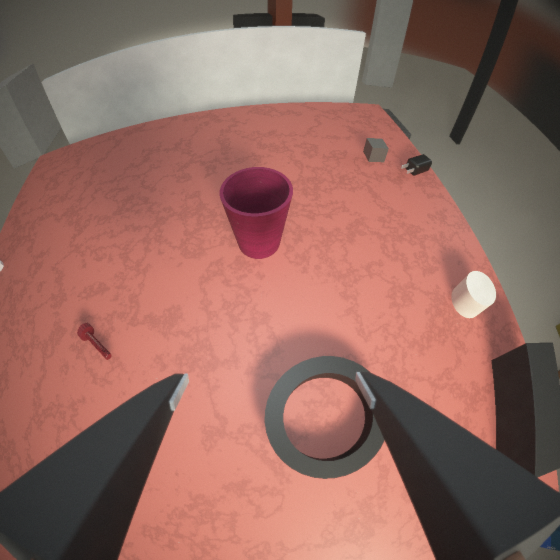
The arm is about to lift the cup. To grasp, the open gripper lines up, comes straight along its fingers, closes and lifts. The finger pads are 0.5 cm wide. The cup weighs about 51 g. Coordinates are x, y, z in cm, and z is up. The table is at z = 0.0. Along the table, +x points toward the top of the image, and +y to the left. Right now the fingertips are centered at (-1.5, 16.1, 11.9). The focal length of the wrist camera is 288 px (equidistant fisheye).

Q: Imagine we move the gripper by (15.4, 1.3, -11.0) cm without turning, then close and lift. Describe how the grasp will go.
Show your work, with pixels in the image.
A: Open fingertips: (222, 253) and (301, 252)
Their height above the table: 0.9 cm
Way in: clear.
The fingers overlap it by 1.0 cm from their tips.
They only catch its edge, so the first finger pushes it aside.
Answer: A finger catches its edge, and pushes it aside.

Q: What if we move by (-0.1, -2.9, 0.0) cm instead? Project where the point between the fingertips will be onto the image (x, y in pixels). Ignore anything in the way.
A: (328, 380)

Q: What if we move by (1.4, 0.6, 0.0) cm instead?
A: (261, 353)
